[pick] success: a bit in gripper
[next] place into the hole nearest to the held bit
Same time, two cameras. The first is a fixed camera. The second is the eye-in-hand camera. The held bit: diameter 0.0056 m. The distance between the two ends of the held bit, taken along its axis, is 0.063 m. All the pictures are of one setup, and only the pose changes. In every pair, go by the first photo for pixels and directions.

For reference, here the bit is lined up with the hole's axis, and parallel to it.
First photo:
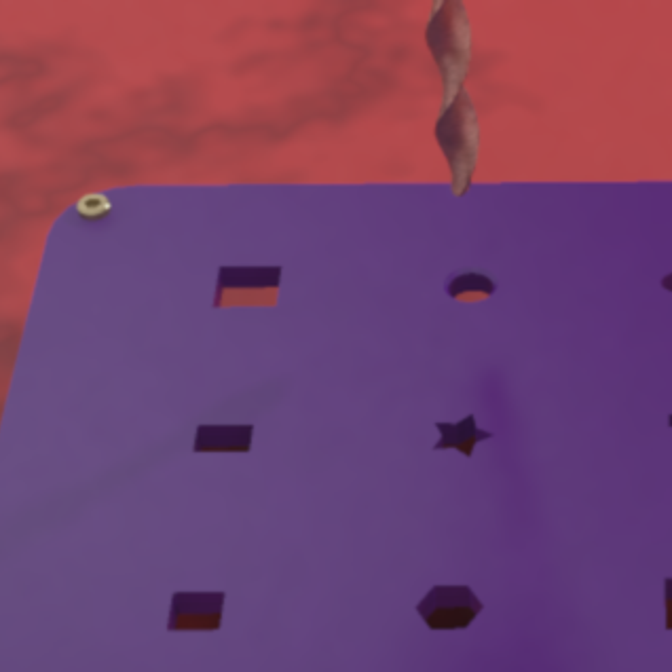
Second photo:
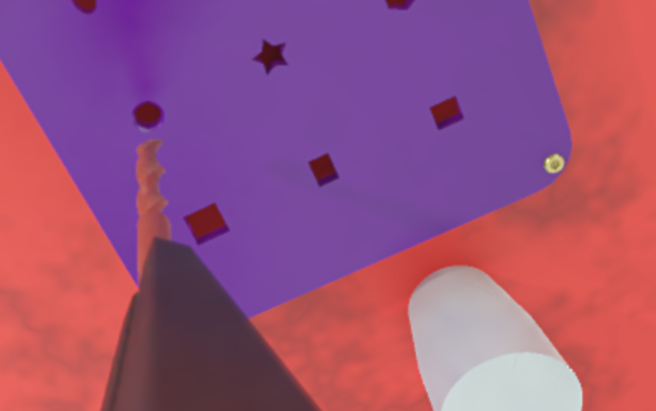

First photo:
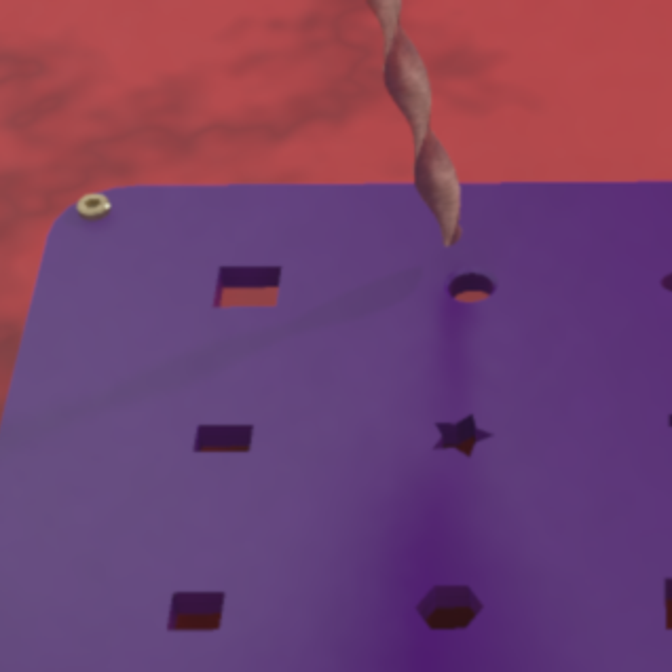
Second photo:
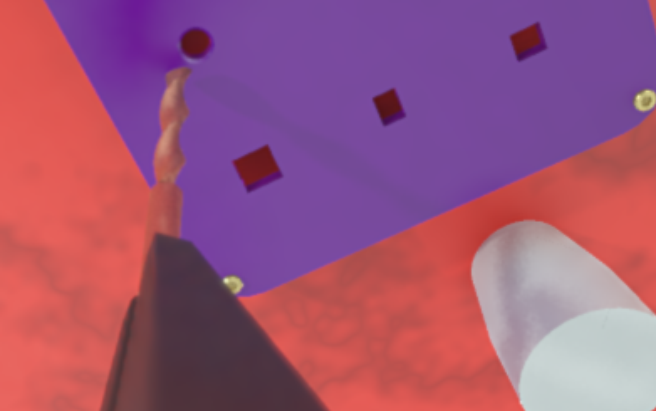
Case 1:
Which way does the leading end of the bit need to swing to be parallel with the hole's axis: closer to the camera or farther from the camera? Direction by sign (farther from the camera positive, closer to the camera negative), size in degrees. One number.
13
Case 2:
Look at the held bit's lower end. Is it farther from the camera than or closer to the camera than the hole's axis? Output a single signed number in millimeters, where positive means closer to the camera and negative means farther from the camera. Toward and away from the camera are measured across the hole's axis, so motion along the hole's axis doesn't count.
-5.2
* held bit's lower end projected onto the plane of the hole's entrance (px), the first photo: [454, 259]
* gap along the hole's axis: 3.9 mm

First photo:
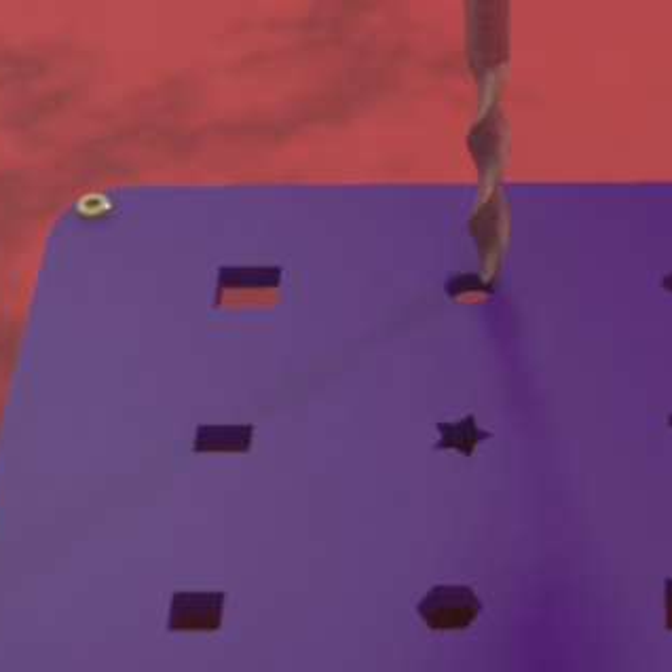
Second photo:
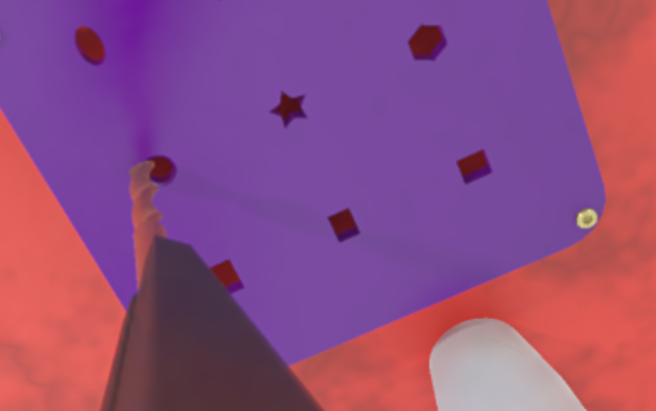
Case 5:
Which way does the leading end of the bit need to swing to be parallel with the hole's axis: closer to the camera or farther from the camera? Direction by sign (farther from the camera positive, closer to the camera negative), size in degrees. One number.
-4
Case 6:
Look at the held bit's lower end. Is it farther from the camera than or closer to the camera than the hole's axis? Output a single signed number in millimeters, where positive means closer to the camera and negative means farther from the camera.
-2.5
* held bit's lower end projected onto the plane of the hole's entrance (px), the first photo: [489, 270]
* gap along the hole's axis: 0.3 mm

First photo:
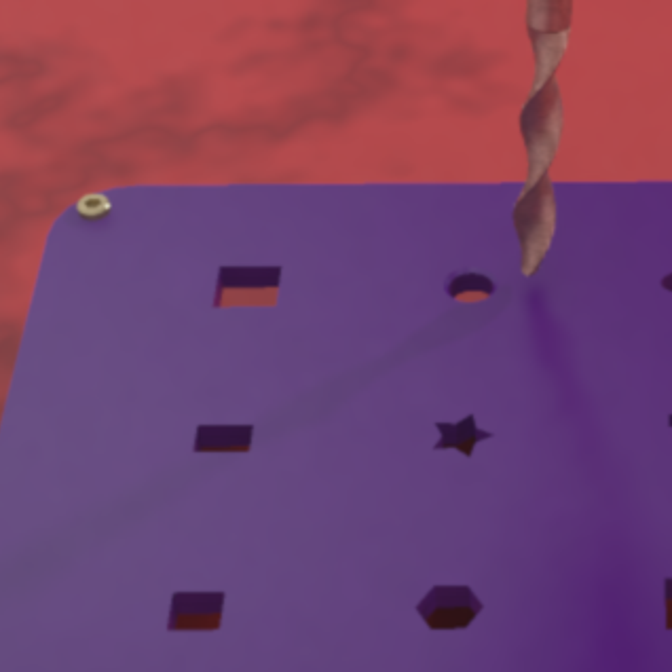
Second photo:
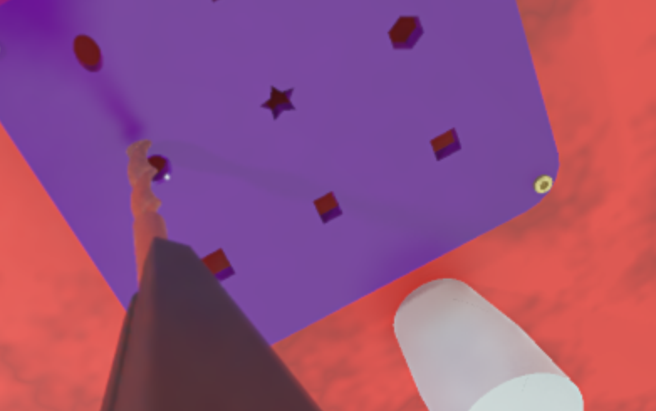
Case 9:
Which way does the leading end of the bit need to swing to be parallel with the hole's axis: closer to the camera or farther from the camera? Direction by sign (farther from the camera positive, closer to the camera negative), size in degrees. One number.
5
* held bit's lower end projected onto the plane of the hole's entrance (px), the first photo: [531, 282]
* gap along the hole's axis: 3.0 mm
